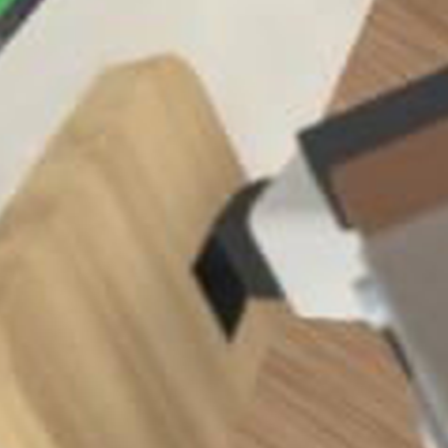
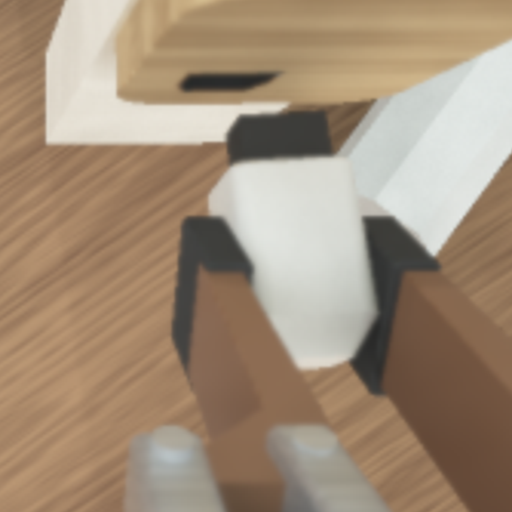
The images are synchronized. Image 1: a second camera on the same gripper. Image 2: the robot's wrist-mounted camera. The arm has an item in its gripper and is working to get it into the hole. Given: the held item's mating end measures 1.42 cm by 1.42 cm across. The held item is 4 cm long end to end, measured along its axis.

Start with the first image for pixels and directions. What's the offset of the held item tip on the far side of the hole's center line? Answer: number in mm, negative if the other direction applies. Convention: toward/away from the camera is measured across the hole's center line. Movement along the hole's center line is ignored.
-4.1
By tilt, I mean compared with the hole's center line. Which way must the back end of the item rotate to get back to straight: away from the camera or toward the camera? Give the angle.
Away from the camera, 11°
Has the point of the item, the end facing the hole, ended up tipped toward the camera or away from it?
Away from it
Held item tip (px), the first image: (252, 232)
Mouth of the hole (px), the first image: (224, 276)
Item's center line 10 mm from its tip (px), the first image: (309, 230)
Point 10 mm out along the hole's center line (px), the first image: (284, 269)
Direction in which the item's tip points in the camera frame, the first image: [-0.65, 0.09, 0.76]
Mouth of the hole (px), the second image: (224, 82)
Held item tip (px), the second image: (268, 127)
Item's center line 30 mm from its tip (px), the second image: (295, 303)
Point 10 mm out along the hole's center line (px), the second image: (225, 141)
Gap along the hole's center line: 7.7 mm
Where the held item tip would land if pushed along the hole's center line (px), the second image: (267, 82)
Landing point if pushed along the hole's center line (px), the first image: (206, 238)
